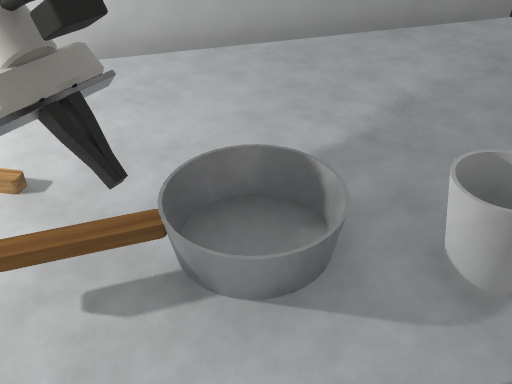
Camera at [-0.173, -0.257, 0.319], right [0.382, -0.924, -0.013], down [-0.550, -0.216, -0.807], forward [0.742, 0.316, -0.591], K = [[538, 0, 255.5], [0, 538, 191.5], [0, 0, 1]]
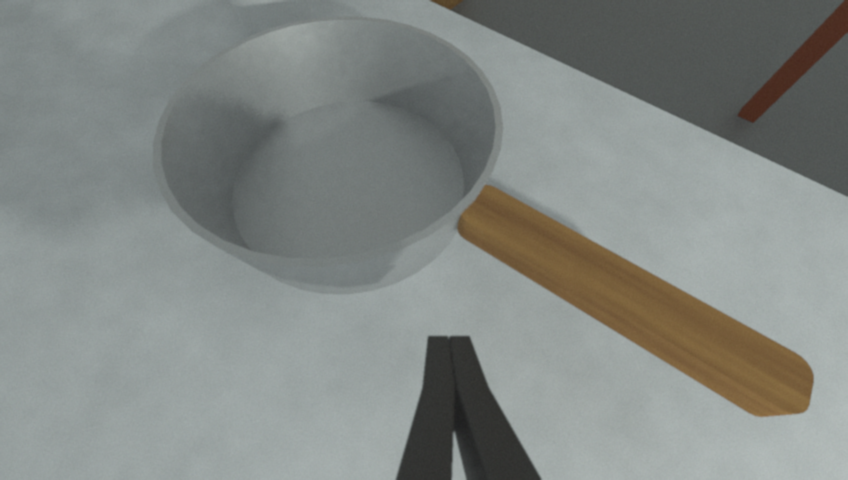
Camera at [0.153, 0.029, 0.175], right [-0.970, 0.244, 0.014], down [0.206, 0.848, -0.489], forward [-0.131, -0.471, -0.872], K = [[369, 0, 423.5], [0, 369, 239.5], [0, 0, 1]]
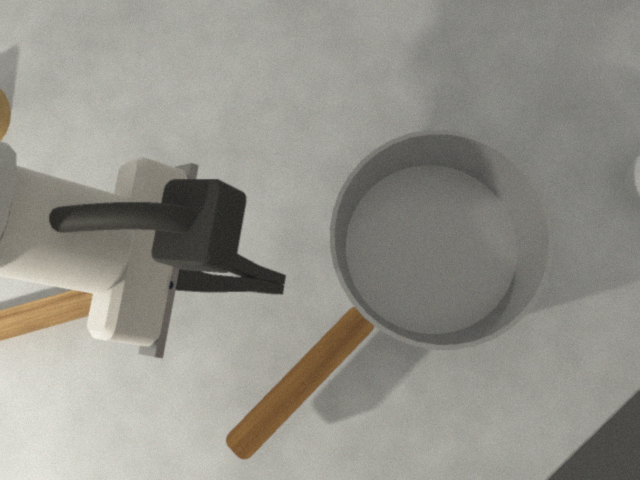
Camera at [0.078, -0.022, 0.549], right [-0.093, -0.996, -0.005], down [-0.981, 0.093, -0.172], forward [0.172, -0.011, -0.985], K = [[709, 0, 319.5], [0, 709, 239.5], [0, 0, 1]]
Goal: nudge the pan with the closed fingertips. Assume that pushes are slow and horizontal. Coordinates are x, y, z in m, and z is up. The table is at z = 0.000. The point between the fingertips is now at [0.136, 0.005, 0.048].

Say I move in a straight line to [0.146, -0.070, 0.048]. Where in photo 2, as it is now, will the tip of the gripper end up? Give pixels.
[379, 186]

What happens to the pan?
It slides along with almost no turn.
